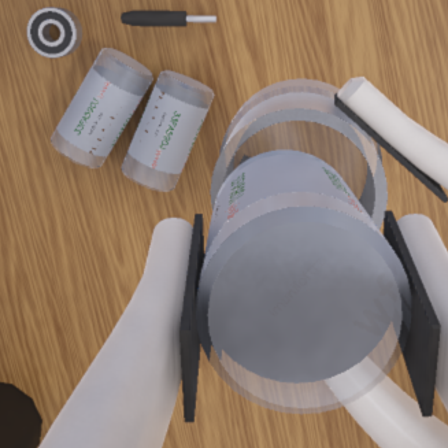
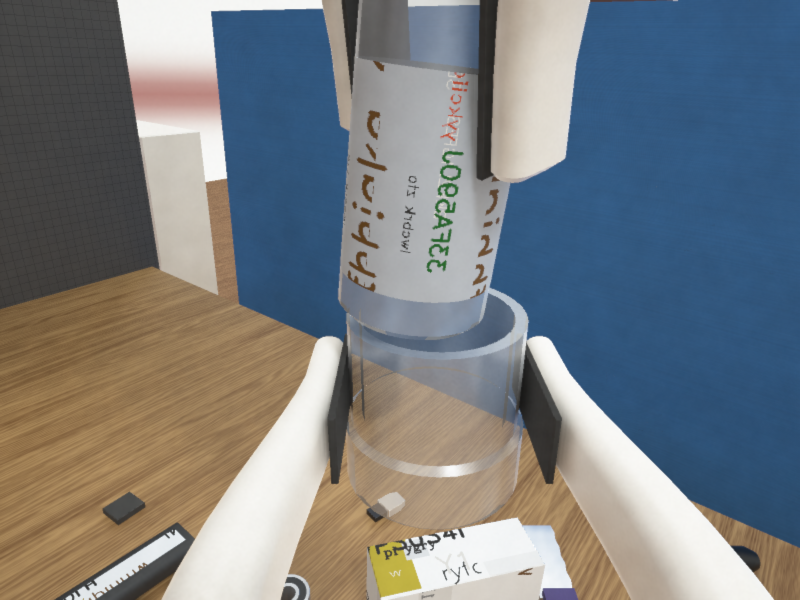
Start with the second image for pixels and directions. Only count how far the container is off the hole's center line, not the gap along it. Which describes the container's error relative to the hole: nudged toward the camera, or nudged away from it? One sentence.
It's nudged toward the camera.
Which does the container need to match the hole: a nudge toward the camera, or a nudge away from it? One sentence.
It needs a nudge away from the camera.
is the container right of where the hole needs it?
no
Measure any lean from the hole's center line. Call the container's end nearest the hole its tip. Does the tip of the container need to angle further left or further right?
Further right
